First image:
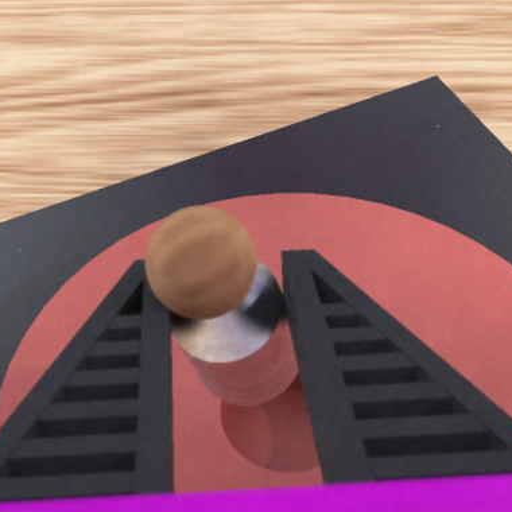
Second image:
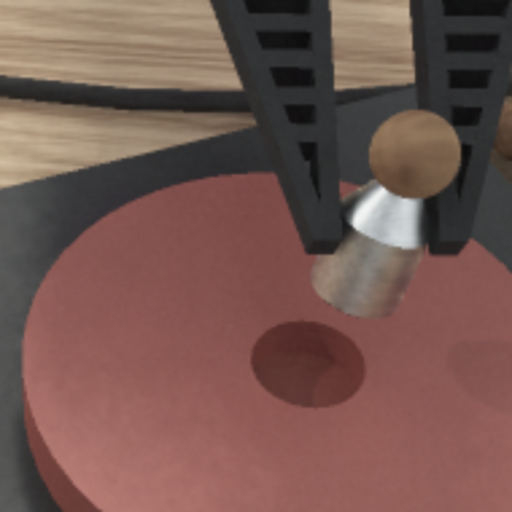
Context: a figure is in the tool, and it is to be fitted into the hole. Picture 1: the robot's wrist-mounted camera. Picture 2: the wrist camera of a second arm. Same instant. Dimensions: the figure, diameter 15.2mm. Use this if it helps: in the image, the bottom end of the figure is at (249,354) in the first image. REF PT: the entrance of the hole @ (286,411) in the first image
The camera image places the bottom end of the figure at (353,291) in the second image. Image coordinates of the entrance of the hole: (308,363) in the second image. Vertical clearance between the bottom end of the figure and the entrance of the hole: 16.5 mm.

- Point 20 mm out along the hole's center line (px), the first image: (287,327)
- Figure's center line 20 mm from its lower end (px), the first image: (214,287)
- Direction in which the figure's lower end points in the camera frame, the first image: [0.28, 0.63, 0.73]
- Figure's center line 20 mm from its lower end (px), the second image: (398,191)
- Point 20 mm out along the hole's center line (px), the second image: (324,283)
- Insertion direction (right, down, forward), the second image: [-0.02, 0.69, 0.73]
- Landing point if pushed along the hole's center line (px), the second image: (338,357)
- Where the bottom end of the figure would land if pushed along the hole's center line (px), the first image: (251,422)

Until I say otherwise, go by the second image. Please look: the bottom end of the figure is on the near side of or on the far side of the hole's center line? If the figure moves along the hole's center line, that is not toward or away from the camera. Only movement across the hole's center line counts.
Far side

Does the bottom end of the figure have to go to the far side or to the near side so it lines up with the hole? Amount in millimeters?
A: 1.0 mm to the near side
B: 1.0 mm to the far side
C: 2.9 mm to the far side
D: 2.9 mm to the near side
D

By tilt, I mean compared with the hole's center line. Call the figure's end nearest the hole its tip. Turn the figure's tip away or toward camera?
away

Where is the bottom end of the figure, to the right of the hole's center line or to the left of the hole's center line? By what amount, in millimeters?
4.7 mm right

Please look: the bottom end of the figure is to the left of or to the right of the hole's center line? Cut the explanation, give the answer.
Right
